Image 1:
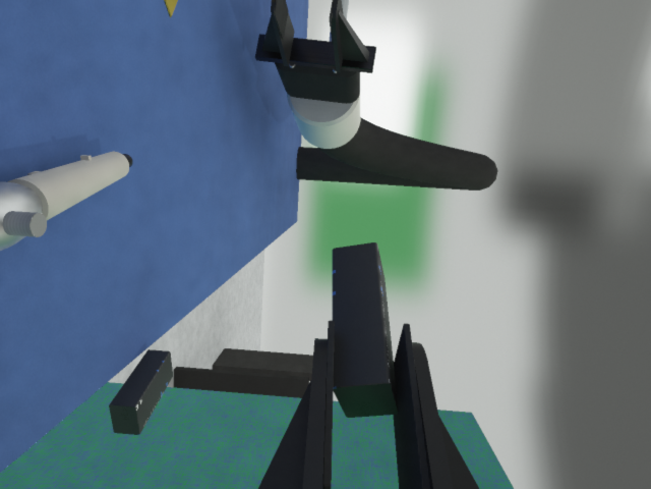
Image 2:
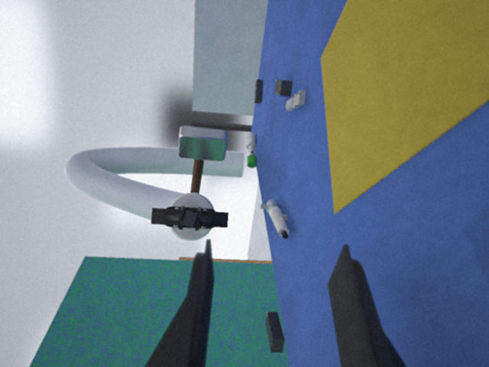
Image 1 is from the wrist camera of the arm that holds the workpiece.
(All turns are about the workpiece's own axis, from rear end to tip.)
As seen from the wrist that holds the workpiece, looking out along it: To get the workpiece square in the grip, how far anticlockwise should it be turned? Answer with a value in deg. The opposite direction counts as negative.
-14
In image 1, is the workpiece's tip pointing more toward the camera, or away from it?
Away
